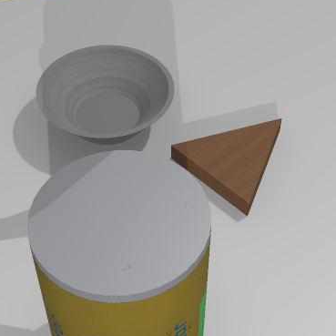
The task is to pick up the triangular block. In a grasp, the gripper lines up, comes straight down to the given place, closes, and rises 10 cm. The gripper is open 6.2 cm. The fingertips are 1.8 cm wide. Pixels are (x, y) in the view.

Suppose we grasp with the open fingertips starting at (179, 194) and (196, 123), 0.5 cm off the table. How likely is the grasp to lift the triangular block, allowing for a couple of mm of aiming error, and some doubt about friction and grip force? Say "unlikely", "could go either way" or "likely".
could go either way
